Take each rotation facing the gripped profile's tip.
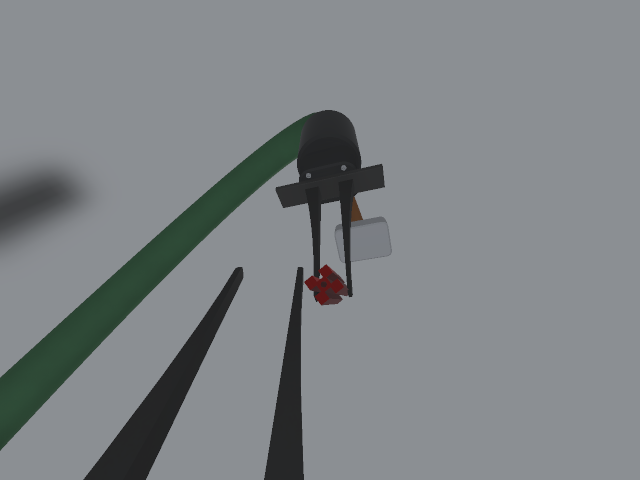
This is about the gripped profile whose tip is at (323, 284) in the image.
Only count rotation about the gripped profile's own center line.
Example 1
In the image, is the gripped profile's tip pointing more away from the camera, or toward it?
toward

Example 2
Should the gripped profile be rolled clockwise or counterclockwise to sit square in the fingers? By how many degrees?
clockwise, 30°
